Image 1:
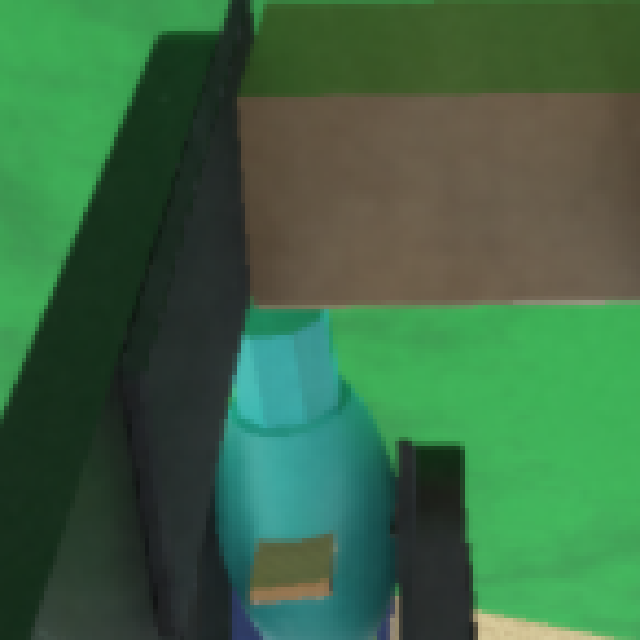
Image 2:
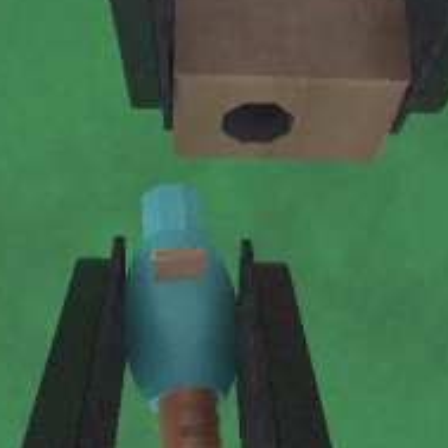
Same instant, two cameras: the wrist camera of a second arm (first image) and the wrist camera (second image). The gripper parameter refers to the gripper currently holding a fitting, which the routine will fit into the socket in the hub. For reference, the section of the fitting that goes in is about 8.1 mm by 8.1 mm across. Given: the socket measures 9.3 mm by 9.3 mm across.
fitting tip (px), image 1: (275, 314)
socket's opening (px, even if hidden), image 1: (420, 247)
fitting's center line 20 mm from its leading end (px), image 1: (311, 524)
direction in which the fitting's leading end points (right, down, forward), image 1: [-0.10, -0.93, -0.36]
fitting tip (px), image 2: (170, 199)
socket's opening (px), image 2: (257, 124)
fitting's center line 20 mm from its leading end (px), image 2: (181, 330)
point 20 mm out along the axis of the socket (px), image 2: (258, 256)
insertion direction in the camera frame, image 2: [0.02, -0.94, 0.35]
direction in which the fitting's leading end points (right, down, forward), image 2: [-0.09, -0.92, 0.39]
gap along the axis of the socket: 8.9 mm
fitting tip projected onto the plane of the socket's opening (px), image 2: (171, 145)
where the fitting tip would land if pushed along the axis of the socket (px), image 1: (269, 214)

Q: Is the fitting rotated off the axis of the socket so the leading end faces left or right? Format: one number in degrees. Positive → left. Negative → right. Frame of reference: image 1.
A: 6

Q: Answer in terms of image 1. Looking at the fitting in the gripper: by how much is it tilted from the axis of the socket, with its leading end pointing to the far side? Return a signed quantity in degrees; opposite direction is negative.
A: 3

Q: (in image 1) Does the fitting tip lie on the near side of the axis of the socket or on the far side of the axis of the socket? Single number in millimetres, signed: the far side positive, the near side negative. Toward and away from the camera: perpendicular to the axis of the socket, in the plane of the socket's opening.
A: 6.7

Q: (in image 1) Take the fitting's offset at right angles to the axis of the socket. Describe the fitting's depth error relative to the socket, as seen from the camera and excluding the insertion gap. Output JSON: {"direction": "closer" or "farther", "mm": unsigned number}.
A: {"direction": "farther", "mm": 6.7}

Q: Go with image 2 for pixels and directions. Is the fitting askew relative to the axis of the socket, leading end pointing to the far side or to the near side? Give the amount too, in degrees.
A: far side, 3 degrees

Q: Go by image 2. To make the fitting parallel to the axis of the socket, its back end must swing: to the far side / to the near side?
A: far side
